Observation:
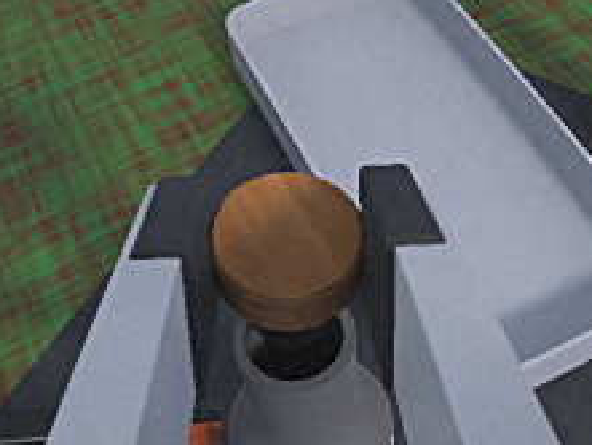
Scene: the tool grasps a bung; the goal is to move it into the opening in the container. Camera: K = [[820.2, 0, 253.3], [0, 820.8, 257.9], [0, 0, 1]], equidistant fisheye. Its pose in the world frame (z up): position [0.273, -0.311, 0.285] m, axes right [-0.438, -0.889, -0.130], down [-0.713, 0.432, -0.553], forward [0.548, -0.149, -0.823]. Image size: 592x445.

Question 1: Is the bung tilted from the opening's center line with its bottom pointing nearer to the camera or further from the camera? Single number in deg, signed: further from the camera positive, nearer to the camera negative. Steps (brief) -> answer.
Bottom at (290, 314)
30 mm back along its center line: (286, 235)
If it were straight, that would be at (274, 229)
The difference has a component of 8.1 px nearer to the camera
At about 4.66 px/mm, that's 8.1 / 4.66 = 1.7 mm
Its top leans asin(1.7 / 30) = 3° that way, so its bottom points further from the camera
Final answer: 3
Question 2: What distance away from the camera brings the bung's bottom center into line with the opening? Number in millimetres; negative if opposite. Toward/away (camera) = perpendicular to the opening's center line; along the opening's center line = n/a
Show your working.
Bottom at (290, 314), opening at (293, 335)
Gap along the axis ≈ 0.8 mm
Pushed straight in, it lands at (291, 316)
Its miss has a component of 19.6 px further from the camera
Scale that way ≈ 4.26 px/mm
Offset = 19.6 / 4.26 = 4.6 mm
Final answer: -4.6
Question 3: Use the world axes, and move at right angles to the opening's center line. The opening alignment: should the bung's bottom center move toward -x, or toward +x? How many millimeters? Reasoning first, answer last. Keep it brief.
Move to the right ≈ -0.2 mm, along [-0.32, -0.95, 0.00]
Move further from the camera ≈ -4.6 mm, along [0.95, -0.32, 0.00]
x: -0.2 × -0.32 + -4.6 × 0.95 = -4.3 mm
Final answer: -x, 4.3 mm
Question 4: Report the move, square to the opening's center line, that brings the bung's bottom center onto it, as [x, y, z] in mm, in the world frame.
[-4.3, 1.6, 0.0]
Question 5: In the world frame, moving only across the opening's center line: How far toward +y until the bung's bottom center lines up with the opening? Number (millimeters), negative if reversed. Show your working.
Move to the right ≈ -0.2 mm, along [-0.32, -0.95, 0.00]
Move further from the camera ≈ -4.6 mm, along [0.95, -0.32, 0.00]
y: -0.2 × -0.95 + -4.6 × -0.32 = 1.7 mm
Final answer: 1.7
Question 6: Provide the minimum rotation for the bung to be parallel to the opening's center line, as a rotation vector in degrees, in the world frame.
[-2, 4, 0]
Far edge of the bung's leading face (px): (284, 282)
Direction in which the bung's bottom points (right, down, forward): [0.06, 0.51, 0.86]
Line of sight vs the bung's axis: 27°
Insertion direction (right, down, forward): [0.13, 0.55, 0.82]
